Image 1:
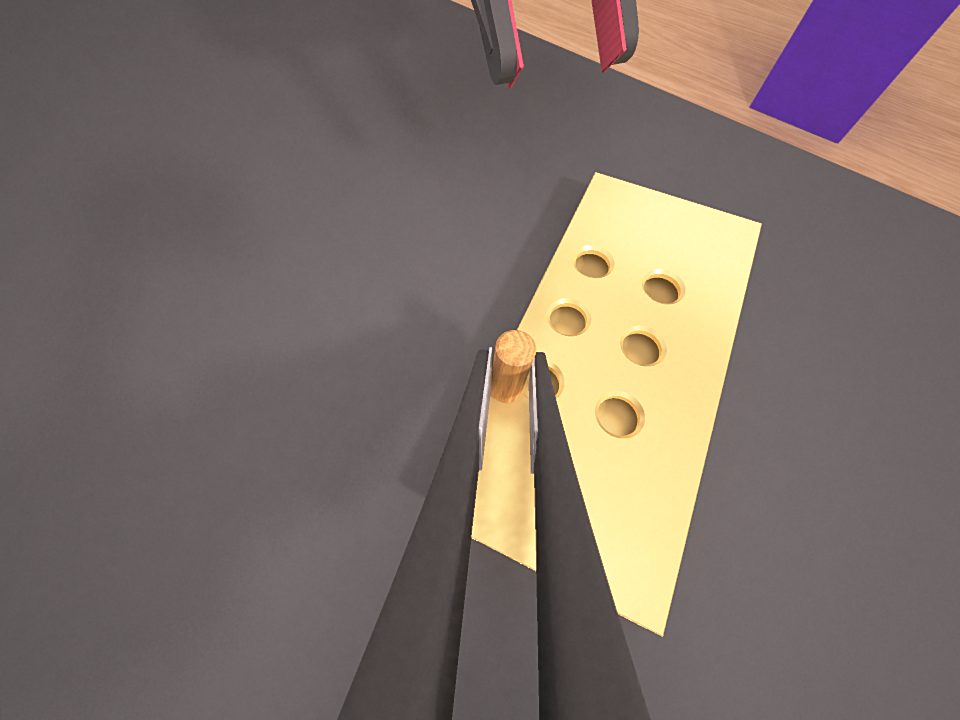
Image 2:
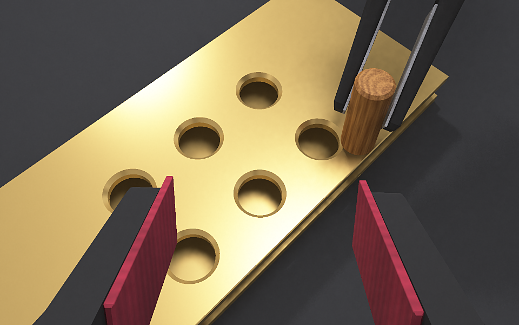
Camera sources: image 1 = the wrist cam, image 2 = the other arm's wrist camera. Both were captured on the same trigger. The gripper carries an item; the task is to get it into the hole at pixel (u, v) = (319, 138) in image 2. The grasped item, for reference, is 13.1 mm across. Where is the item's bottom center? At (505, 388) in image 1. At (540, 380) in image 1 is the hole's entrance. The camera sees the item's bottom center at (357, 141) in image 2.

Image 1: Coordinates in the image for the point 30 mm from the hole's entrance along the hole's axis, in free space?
(551, 346)
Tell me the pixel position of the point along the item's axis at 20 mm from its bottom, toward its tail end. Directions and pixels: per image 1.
(511, 367)
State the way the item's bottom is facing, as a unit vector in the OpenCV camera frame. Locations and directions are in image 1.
[-0.04, 0.44, 0.90]
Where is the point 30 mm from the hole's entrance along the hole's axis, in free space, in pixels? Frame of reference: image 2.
(332, 90)
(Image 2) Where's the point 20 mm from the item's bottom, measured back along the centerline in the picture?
(366, 111)
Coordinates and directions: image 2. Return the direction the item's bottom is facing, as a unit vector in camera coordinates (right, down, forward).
[0.01, 0.49, 0.87]
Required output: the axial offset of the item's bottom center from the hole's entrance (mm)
0
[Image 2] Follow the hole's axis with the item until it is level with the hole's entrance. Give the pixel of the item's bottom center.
(357, 142)
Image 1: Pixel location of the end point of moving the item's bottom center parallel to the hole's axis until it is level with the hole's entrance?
(505, 388)
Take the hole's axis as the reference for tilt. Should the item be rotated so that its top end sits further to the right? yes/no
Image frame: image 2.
yes
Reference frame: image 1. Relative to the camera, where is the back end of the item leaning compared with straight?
Away from the camera
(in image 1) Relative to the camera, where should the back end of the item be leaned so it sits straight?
Toward the camera
